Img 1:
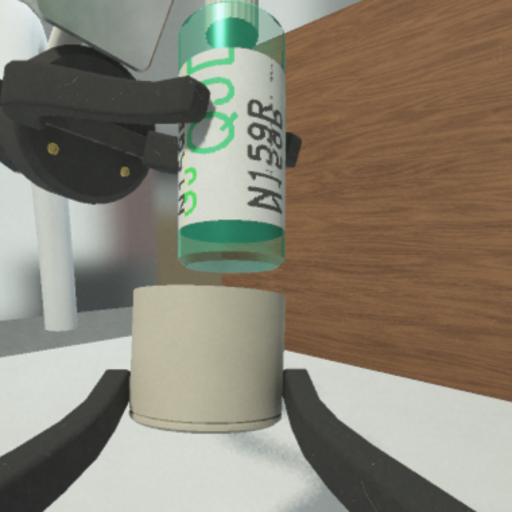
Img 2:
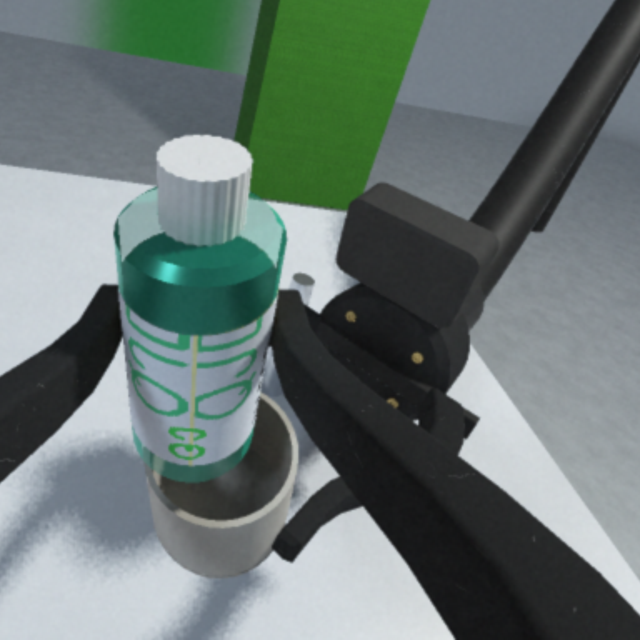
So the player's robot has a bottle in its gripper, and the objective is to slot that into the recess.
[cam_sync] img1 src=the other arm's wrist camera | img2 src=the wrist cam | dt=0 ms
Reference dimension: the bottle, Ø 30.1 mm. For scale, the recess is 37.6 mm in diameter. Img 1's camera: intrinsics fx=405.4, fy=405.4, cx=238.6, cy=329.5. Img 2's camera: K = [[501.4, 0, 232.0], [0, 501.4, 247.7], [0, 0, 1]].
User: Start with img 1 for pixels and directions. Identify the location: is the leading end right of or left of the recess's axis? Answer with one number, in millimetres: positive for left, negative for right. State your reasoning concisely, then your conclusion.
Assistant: Leading end at (231, 267), recess at (210, 294)
Gap along the axis ≈ 8.6 mm
Pushed straight in, it lands at (230, 297)
Its miss has a component of 19.9 px right
Scale that way ≈ 3.59 px/mm
Offset = 19.9 / 3.59 = 5.5 mm
So: -5.5

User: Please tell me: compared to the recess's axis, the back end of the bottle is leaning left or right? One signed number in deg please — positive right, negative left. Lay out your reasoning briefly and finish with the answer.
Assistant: Leading end at (231, 267)
50 mm back along its center line: (232, 90)
If it were straight, that would be at (237, 93)
The difference has a component of 6.0 px left
At about 3.51 px/mm, that's 6.0 / 3.51 = 1.7 mm
Its back end leans asin(1.7 / 50) = 2° that way, so its leading end points right
So: -2

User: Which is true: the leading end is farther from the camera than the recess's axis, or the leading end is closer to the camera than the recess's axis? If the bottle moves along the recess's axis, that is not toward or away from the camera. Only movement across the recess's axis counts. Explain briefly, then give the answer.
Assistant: Img 1: leading end at (231, 267), recess at (210, 294)
Img 2: leading end at (193, 427), recess at (221, 446)
Let g be the gap along the axis, d the offset away from img 1's camera, and s the offset to the right in img 1
s ≈ 5.5 mm
In img 1 it looks 8.1 mm out along the axis: 1.0 g - 0.1 d = 8.1
In img 2 it looks -7.3 mm across the axis (right is positive): -0.65 d - 0.76 s = -7.3
Solving: g = 8.6 mm, d = 4.8 mm
So: Farther

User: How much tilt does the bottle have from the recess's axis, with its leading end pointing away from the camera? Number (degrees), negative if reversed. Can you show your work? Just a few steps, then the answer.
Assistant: Leading end at (231, 267)
50 mm back along its center line: (232, 90)
If it were straight, that would be at (237, 93)
The difference has a component of 3.2 px closer to the camera
At about 2.11 px/mm, that's 3.2 / 2.11 = 1.5 mm
Its back end leans asin(1.5 / 50) = 2° that way, so its leading end points farther from the camera
So: 2
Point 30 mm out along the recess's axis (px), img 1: (214, 185)
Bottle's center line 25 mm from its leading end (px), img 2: (195, 365)
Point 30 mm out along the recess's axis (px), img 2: (223, 375)
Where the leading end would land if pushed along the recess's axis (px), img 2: (193, 445)
